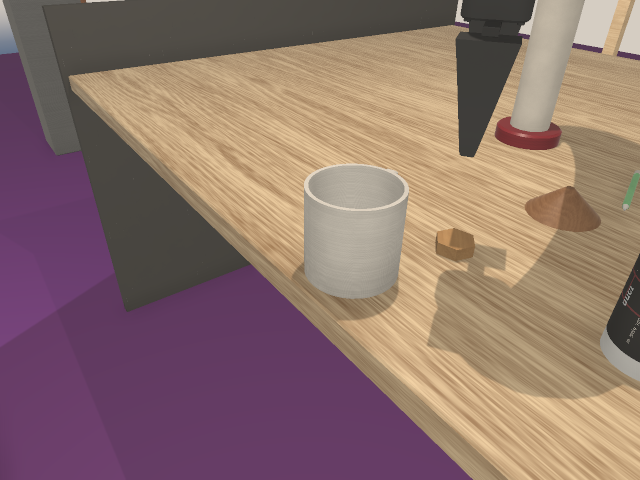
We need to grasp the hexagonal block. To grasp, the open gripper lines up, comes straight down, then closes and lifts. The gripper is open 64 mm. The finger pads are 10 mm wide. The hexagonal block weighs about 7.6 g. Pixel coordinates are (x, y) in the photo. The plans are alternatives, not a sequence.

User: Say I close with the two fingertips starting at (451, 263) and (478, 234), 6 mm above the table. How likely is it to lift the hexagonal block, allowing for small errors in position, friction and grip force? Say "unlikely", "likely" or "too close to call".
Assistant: likely

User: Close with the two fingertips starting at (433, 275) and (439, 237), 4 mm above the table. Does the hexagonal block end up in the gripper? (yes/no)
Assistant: no

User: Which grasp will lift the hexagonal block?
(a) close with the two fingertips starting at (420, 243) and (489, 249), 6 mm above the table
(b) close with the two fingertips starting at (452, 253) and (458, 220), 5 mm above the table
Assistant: (a)

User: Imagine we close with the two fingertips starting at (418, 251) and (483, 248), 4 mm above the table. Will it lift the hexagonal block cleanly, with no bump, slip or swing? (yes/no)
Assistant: no
